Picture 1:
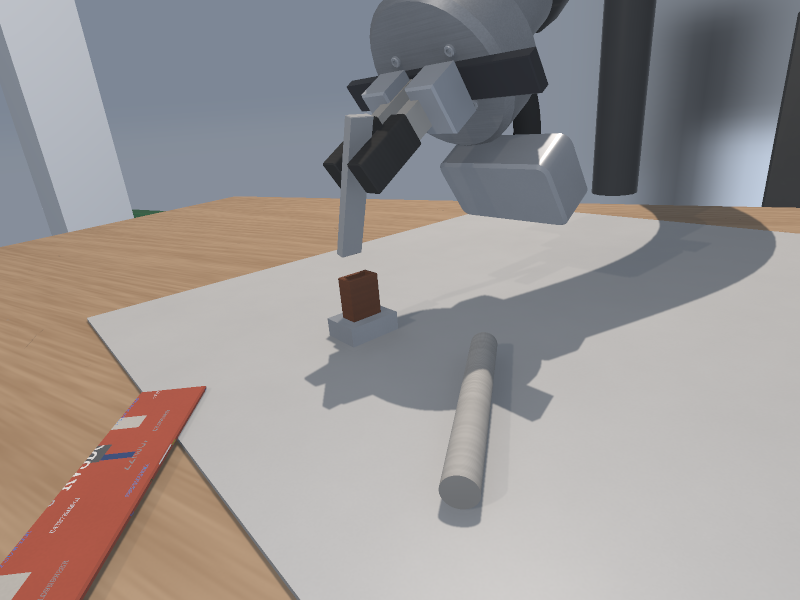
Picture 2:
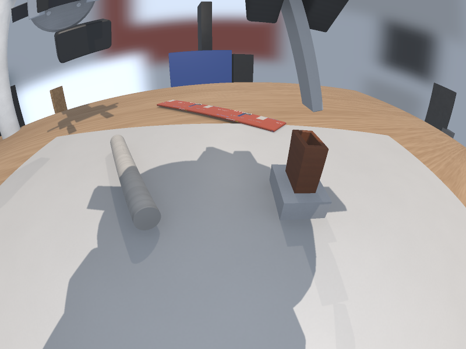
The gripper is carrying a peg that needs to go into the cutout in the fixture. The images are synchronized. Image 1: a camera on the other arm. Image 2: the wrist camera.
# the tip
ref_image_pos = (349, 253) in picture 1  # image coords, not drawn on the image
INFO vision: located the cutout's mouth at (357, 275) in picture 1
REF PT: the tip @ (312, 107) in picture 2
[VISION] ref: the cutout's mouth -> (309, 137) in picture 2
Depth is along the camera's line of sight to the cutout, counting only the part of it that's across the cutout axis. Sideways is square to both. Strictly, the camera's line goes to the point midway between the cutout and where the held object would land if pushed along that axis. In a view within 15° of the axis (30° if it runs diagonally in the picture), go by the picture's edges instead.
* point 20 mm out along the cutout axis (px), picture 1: (352, 234)
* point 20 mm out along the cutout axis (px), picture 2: (318, 86)
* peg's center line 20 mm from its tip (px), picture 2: (303, 54)
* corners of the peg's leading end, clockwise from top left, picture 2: (302, 104), (311, 102), (323, 110), (313, 112)
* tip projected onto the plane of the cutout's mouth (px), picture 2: (307, 134)
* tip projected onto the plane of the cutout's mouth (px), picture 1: (352, 276)

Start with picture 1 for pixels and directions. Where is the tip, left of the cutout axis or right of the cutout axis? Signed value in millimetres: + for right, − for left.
-3

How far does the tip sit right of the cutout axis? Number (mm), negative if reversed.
-3

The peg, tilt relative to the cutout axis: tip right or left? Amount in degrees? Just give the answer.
9.7° left

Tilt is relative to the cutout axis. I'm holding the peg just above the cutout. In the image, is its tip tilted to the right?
No

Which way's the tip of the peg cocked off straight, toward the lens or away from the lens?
Away

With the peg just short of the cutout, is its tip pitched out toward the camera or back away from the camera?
Back away from the camera

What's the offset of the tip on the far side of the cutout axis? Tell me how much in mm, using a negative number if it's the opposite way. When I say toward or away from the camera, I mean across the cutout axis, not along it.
-1

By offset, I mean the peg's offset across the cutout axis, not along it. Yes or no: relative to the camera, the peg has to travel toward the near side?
No
